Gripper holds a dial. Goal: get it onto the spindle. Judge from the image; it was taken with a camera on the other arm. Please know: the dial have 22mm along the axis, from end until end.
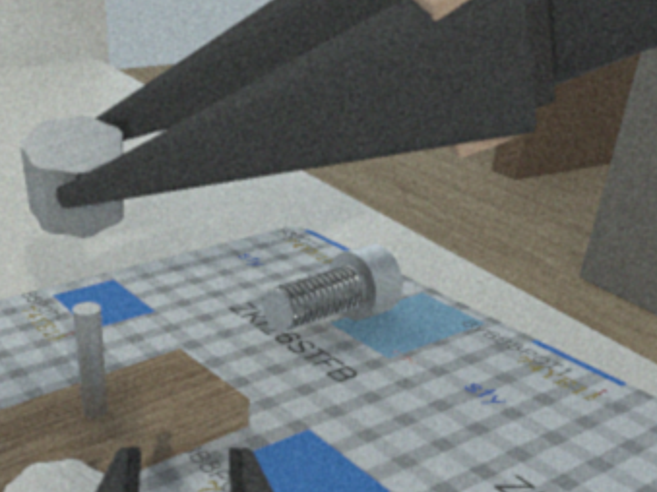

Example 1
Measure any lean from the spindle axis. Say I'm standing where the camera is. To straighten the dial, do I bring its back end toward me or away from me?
Away

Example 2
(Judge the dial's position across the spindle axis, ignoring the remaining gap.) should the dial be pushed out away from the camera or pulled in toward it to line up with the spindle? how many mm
pulled in toward the camera, 3.8 mm

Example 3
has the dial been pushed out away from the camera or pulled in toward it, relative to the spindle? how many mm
pushed out away from the camera, 3.8 mm
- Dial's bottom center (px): x=78, y=208
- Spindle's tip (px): x=86, y=308
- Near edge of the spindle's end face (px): x=87, y=314
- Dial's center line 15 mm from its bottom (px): x=74, y=165
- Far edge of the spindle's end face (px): x=86, y=302
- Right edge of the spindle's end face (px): x=100, y=307
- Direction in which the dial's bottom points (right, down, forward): [-0.01, 0.65, 0.76]
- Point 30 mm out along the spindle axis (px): x=79, y=219
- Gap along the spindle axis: 32.2 mm
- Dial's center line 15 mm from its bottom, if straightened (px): x=74, y=159
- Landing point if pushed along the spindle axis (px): x=86, y=303
